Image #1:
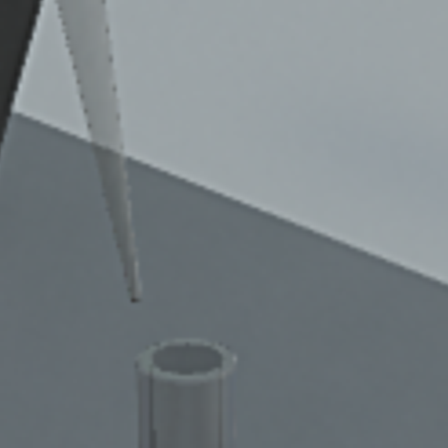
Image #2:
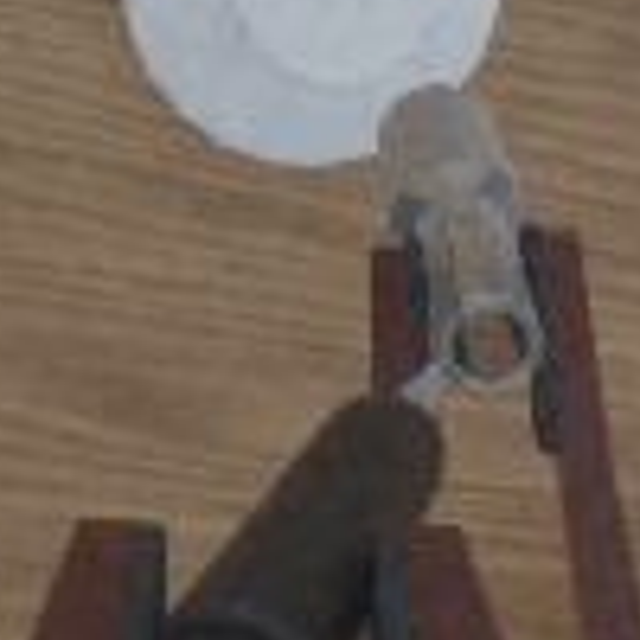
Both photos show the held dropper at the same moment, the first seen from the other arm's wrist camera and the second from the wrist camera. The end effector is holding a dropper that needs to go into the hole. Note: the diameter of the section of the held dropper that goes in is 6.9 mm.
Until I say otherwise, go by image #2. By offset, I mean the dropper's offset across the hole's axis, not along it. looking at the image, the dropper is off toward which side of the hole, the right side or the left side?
the left side

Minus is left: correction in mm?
5.9 mm

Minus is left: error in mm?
-5.9 mm

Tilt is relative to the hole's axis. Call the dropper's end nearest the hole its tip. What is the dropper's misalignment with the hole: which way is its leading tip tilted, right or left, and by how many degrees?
Right, 8 degrees

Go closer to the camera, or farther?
Farther.

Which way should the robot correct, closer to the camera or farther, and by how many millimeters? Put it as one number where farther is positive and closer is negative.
+1.6 mm

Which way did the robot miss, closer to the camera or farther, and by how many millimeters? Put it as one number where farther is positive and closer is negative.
-1.6 mm

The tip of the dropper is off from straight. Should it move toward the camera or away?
toward

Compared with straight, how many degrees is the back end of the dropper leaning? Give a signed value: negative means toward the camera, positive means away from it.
-10°

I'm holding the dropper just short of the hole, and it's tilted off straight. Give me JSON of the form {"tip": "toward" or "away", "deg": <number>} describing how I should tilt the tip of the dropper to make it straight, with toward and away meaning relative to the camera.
{"tip": "toward", "deg": 10}
